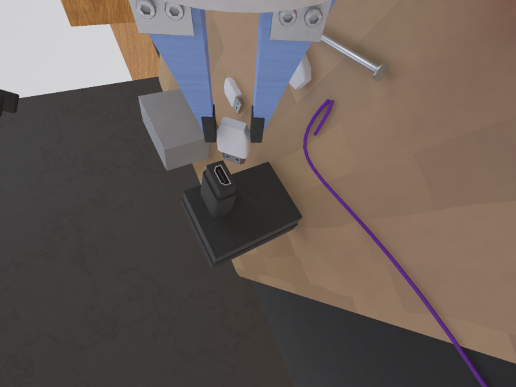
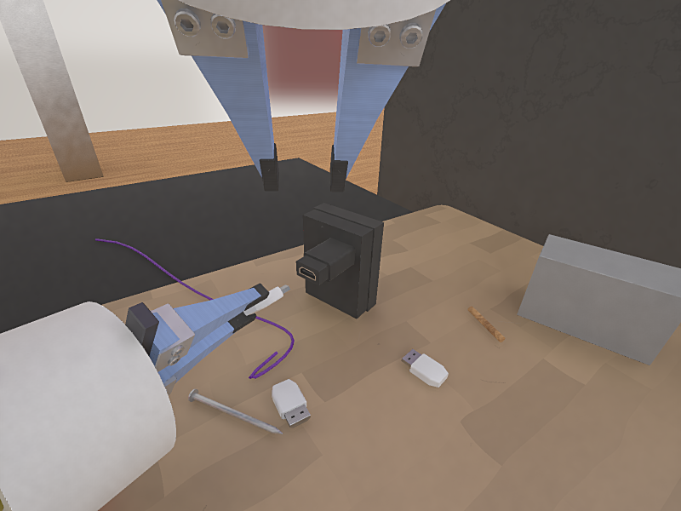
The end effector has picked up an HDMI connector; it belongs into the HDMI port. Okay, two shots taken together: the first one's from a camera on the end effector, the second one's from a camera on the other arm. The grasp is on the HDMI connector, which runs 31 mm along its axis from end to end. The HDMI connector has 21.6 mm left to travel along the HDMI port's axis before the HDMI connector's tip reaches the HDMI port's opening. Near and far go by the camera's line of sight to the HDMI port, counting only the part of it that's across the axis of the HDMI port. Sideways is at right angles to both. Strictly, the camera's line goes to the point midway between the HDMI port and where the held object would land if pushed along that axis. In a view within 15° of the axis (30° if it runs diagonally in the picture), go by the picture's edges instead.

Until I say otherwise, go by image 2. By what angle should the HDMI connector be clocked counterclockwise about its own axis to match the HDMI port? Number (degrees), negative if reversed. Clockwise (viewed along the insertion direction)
-42

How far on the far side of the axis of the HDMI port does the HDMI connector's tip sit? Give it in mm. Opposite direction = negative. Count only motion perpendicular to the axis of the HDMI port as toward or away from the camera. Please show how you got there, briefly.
Image 2: tip at (283, 289), HDMI port at (307, 273)
Image 1: tip at (233, 159), HDMI port at (221, 175)
Let g be the gap along the axis, d the offset away from image 2's camera, and s the offset downward in image 2
s ≈ 0.5 mm
In image 2 it looks 20.2 mm out along the axis: 0.8 g + 0.6 d = 20.2
In image 1 it looks 4.9 mm across the axis (right is positive): 0.99 d + 0.15 s = 4.9
Solving: g = 21.6 mm, d = 4.9 mm
Answer: 4.9

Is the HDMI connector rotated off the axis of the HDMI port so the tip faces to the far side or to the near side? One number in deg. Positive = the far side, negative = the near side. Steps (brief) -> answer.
If it were straight, the HDMI connector would be seen about 58° from end-on
It's seen about 49° from end-on
Its back end leans 58 - 49 = 9° to the near side, so its tip points to the far side
Answer: 9
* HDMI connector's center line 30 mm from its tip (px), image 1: (233, 125)
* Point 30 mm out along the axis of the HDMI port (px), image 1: (227, 149)
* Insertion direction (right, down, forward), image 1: [-0.25, 0.45, 0.86]
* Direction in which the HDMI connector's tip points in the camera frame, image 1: [-0.09, 0.47, 0.88]
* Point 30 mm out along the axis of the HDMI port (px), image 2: (276, 292)
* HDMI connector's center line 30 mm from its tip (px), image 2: (251, 308)
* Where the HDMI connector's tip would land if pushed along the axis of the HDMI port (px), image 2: (304, 275)
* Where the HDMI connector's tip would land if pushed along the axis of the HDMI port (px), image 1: (228, 177)
